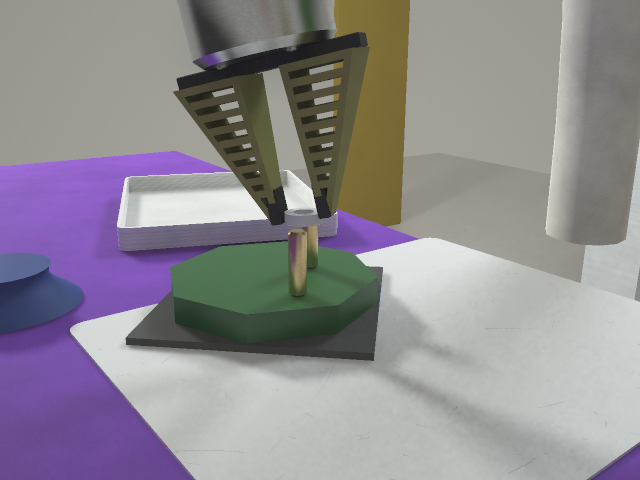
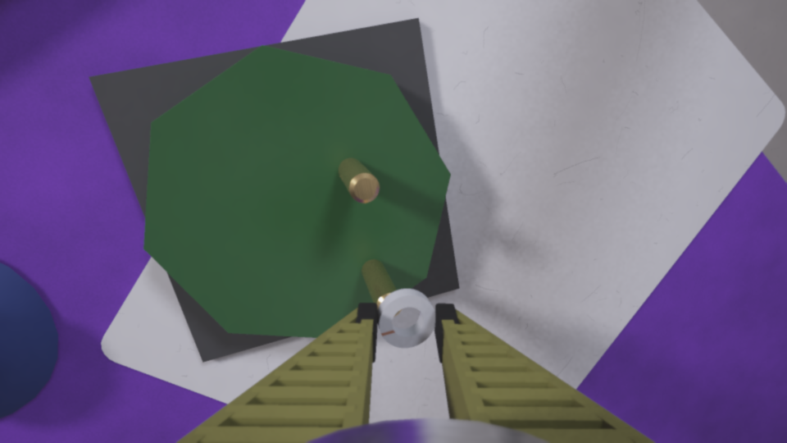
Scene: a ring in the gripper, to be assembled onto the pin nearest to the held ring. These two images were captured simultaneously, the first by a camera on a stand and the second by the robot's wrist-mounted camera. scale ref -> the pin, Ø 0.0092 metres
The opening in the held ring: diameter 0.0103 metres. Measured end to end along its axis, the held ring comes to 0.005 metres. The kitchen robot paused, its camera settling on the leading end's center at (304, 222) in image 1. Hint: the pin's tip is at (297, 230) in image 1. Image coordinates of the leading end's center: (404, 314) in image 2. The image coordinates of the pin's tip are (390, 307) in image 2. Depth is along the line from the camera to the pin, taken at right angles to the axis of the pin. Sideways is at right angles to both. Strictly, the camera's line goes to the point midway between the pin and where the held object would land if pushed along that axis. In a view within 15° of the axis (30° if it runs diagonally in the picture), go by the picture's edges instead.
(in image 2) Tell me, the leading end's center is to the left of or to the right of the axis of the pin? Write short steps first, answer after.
Leading end at (404, 314), pin at (390, 307)
Gap along the axis ≈ 4.5 mm
Pushed straight on, it lands at (401, 307)
Its miss has a component of 9.4 px to the right
Scale that way ≈ 3.02 px/mm
Offset = 9.4 / 3.02 = 3.1 mm
Final answer: Right
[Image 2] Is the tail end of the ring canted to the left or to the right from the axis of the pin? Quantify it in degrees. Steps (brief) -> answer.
Leading end at (404, 314)
10 mm back along its center line: (411, 329)
If it were straight, that would be at (412, 330)
The difference has a component of 0.8 px to the left
At about 3.32 px/mm, that's 0.8 / 3.32 = 0.2 mm
Its tail end leans asin(0.2 / 10) = 1° that way, so its leading end points to the right
Final answer: 1 degree left
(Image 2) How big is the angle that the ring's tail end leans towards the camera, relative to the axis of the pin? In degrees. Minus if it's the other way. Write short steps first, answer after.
If it were straight, the ring would be seen about 32° from end-on
It's seen about 30° from end-on
Its tail end leans 32 - 30 = 2° nearer to the camera, so its leading end points further from the camera
Final answer: 2
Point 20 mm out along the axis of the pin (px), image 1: (297, 189)
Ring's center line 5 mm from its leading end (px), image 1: (303, 212)
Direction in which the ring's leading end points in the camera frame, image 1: [0.02, 0.97, 0.26]
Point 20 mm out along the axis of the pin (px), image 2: (405, 340)
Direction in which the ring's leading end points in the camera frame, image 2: [-0.19, -0.26, 0.95]
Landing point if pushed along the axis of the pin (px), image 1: (304, 231)
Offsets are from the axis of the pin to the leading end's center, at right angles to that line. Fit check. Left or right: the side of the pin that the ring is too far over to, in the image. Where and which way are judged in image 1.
Right
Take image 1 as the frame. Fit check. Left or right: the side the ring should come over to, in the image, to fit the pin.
Left
